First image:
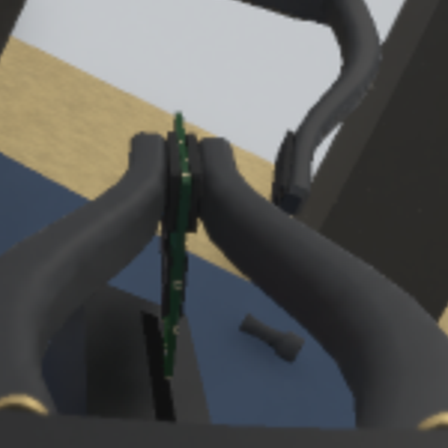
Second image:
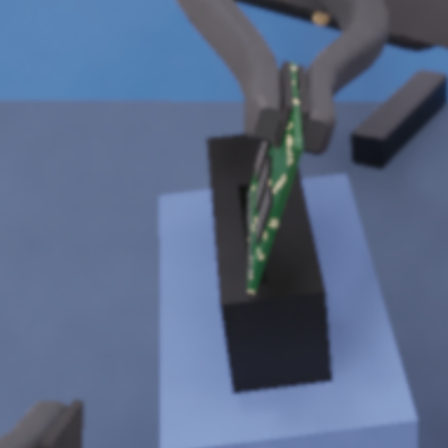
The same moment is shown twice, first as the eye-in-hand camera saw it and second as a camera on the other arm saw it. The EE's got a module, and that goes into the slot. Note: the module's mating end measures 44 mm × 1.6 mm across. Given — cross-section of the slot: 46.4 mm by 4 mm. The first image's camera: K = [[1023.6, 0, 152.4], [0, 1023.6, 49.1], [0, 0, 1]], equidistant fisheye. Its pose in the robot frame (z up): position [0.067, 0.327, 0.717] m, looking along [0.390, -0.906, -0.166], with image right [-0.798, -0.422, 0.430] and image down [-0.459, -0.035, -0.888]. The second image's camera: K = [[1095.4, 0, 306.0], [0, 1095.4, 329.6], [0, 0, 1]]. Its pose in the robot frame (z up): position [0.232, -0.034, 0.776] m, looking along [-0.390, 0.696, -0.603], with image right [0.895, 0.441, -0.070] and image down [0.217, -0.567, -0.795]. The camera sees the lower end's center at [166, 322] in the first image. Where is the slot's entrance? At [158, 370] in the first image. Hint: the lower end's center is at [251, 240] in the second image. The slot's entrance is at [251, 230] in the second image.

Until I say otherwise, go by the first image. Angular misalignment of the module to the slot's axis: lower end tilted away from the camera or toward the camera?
away

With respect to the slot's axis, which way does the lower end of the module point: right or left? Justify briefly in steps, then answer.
Lower end at [166, 322]
30 mm back along its center line: [179, 176]
If it were straight, that would be at [236, 189]
The difference has a component of 56.4 px left
At about 5.43 px/mm, that's 56.4 / 5.43 = 10.4 mm
Its rear end leans asin(10.4 / 30) = 20° that way, so its lower end points right
Final answer: right

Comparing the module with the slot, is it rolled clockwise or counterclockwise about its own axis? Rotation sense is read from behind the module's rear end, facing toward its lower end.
clockwise

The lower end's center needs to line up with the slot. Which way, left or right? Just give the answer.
right

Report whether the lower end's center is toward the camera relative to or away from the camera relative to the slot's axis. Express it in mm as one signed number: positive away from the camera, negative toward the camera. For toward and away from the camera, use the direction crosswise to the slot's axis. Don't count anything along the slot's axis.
+11.3

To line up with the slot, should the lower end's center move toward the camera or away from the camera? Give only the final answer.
toward

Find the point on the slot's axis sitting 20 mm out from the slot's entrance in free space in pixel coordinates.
[207, 281]

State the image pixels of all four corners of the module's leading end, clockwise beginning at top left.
[160, 276], [168, 276], [172, 378], [163, 377]

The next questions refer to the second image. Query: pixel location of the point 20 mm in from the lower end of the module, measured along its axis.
[275, 167]

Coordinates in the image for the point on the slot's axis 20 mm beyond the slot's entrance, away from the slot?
[243, 158]

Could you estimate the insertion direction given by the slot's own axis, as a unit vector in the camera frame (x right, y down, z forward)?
[0.07, 0.79, 0.60]

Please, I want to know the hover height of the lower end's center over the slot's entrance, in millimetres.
4.6 mm

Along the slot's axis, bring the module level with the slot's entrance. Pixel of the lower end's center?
[253, 256]

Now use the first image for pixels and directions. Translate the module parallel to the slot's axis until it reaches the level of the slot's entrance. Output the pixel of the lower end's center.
[155, 341]
